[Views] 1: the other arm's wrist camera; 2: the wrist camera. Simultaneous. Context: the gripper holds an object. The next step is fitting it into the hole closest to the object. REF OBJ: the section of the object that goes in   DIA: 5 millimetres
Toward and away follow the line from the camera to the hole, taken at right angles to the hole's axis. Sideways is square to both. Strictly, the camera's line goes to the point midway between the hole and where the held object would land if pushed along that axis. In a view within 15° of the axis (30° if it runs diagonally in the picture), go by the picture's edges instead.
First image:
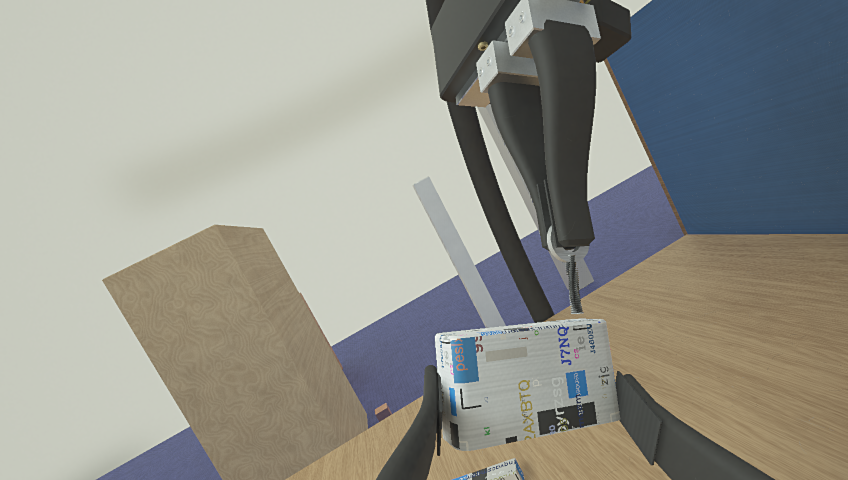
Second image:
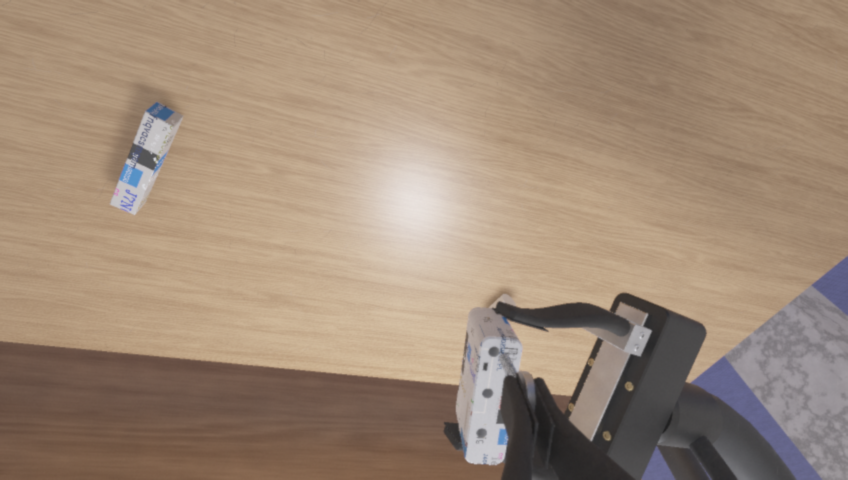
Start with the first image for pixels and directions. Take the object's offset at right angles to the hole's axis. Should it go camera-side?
No.

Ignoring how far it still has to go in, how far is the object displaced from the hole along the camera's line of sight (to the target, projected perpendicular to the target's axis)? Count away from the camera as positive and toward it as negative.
-4.0 mm

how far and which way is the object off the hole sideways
1.6 mm right

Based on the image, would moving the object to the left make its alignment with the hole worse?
No
